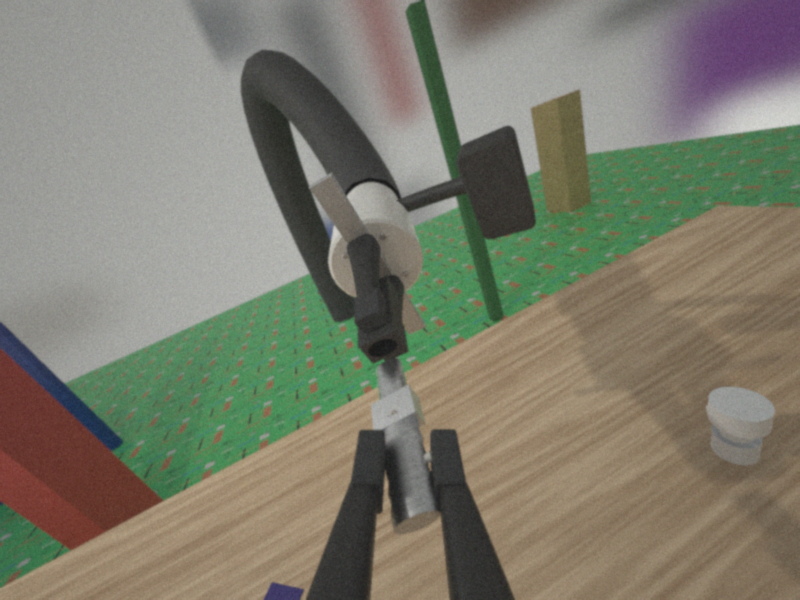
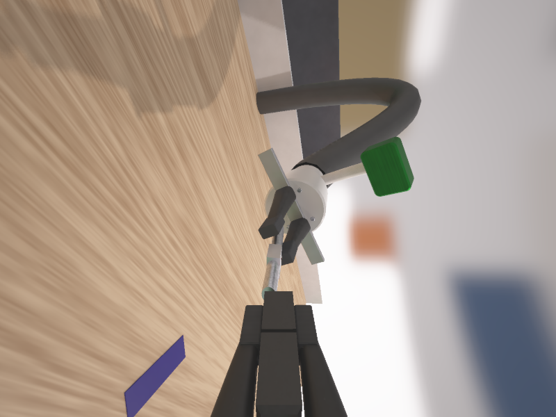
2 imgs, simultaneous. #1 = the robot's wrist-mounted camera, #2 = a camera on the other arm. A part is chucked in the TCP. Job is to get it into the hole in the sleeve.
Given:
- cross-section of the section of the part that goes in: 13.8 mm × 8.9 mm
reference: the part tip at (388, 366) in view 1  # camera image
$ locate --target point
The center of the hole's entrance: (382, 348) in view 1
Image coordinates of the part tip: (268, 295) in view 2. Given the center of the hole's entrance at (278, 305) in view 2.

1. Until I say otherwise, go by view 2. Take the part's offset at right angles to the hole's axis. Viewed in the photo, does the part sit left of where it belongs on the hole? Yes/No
Yes

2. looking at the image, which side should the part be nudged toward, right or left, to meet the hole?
right

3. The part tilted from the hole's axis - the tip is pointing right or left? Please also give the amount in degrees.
5° left

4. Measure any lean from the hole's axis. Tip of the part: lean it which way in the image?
Right

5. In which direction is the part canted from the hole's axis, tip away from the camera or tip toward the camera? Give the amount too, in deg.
6° away

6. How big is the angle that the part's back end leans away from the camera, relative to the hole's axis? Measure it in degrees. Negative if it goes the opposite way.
-6

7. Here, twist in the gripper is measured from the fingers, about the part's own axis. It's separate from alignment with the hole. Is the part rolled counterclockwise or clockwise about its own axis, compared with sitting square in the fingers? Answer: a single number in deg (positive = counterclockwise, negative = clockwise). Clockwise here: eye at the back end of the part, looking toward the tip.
+29

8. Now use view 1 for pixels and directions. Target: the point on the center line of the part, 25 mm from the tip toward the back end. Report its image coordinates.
(395, 405)

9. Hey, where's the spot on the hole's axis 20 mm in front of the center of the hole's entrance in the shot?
(385, 379)

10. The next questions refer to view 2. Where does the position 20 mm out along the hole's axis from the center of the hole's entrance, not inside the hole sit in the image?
(278, 280)

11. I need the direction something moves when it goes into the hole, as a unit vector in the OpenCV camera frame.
[0.00, 0.37, -0.93]

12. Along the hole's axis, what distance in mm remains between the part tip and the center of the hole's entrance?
7.7 mm

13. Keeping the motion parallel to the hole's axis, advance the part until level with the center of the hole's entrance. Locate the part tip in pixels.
(268, 305)

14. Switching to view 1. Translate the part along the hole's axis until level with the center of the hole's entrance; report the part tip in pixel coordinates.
(387, 355)

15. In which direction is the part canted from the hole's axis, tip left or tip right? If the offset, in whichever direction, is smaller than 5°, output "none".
none

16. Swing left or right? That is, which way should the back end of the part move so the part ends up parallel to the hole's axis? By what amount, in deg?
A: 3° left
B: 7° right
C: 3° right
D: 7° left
A
